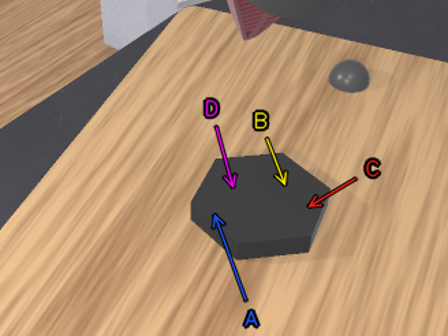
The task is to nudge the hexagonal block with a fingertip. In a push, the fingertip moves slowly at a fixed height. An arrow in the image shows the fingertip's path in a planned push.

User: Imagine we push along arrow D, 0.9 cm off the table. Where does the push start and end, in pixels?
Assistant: From (216, 126) to (232, 186)

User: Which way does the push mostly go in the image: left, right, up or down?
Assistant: down

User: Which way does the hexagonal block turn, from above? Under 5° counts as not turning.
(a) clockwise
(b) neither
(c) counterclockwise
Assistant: c
